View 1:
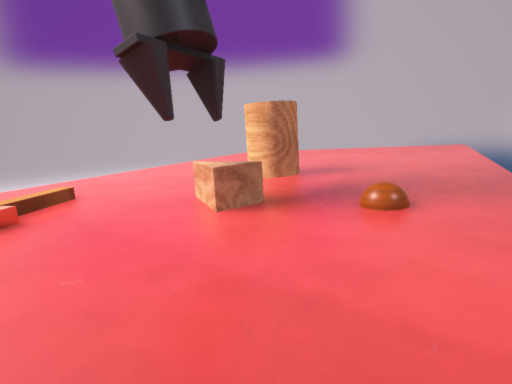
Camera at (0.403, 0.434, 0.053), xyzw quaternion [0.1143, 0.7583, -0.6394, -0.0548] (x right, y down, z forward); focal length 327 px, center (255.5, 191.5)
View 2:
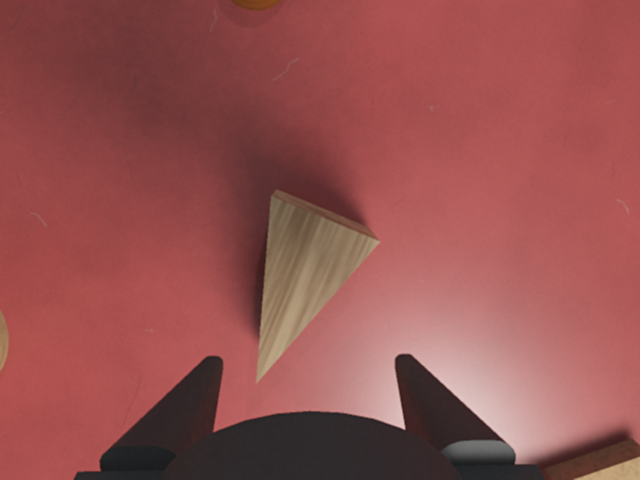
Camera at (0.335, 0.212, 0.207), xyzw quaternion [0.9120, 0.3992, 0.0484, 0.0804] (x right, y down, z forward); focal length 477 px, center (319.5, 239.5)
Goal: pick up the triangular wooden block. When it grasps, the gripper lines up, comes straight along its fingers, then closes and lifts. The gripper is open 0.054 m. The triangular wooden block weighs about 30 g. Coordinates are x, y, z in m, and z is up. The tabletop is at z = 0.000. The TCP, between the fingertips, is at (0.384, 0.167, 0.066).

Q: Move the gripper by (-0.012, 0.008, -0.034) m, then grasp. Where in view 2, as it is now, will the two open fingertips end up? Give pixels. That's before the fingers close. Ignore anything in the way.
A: (231, 287) and (373, 286)

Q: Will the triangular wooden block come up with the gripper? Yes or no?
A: No

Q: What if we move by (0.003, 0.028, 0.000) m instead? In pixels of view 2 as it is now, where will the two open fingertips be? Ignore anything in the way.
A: (295, 312) and (468, 311)

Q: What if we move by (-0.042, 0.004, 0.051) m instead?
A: (38, 316) and (315, 313)
